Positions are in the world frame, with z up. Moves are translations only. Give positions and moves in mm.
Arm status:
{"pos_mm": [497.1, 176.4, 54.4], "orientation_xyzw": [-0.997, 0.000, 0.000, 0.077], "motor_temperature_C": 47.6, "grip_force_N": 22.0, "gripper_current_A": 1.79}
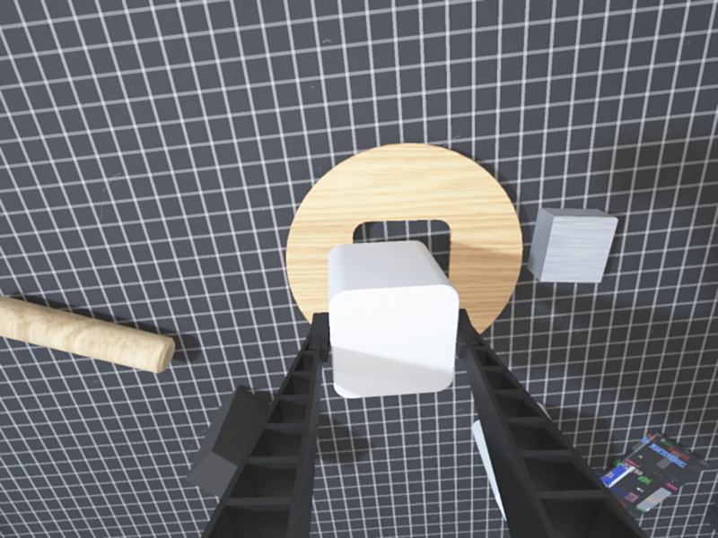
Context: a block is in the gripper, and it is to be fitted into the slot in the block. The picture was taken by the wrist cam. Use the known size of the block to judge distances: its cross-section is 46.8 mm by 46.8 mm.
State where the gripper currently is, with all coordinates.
[497.1, 176.4, 54.4]

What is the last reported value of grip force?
22.0 N
